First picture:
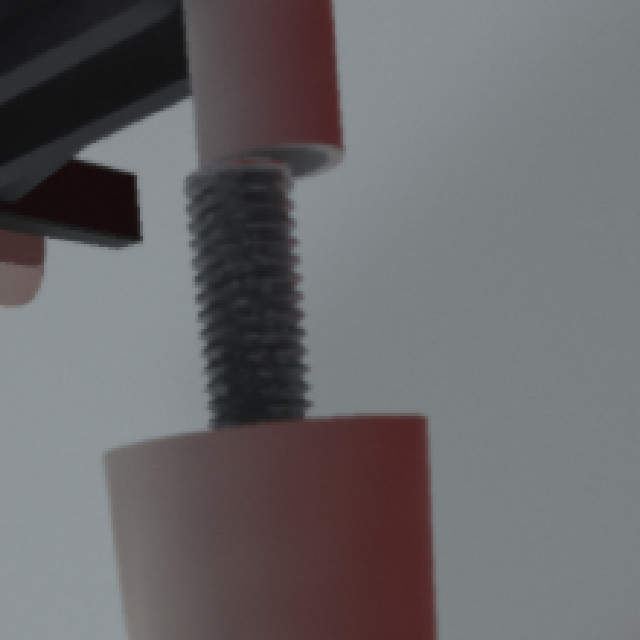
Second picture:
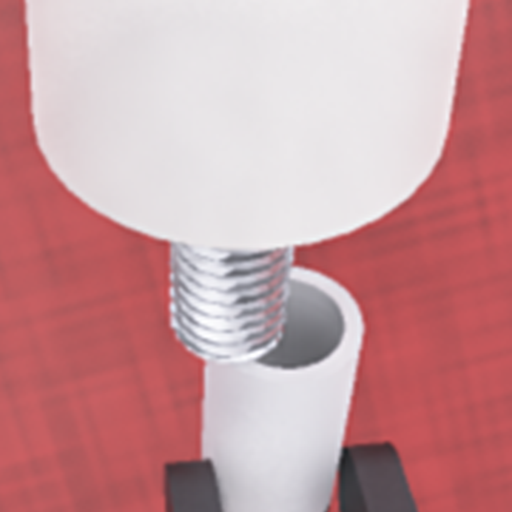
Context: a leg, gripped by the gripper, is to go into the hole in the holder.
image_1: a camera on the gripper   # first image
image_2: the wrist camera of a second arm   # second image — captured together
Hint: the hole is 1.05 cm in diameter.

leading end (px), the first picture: (237,173)
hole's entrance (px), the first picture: (271,166)
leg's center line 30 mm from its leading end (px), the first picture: (268,509)
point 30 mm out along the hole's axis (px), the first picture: (299,493)
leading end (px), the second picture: (228,322)
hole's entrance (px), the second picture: (284,322)
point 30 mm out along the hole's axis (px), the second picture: (317,35)
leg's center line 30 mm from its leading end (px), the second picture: (242,27)
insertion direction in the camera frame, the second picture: [0.02, 0.62, 0.78]
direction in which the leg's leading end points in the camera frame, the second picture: [0.03, 0.63, 0.78]
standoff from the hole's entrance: 1 mm
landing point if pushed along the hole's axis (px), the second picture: (227,331)
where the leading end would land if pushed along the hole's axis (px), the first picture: (236,159)
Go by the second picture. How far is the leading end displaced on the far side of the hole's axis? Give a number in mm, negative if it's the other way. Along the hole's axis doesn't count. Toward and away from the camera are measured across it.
-2
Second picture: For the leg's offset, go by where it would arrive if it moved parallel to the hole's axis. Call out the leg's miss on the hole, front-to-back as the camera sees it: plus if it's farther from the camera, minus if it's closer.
-2 mm
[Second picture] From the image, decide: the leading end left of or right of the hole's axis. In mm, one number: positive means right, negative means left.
-5
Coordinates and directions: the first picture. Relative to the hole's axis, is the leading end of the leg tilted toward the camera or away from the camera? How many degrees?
away, 0.7°
